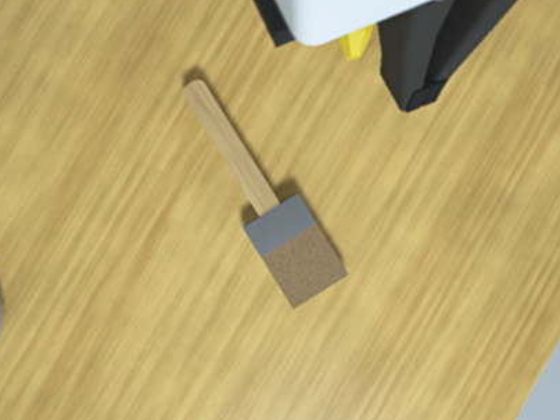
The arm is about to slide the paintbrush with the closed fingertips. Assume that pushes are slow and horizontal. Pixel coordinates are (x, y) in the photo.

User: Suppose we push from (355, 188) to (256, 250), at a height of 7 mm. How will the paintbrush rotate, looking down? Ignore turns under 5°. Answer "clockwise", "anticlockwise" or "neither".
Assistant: clockwise

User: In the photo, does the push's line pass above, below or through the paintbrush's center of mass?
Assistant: Below it
